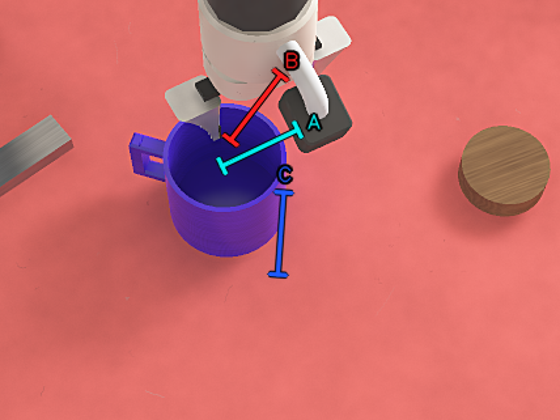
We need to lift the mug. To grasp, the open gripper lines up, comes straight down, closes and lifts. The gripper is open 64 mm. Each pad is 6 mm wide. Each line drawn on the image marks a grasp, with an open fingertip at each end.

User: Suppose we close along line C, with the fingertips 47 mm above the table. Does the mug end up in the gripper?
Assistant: No
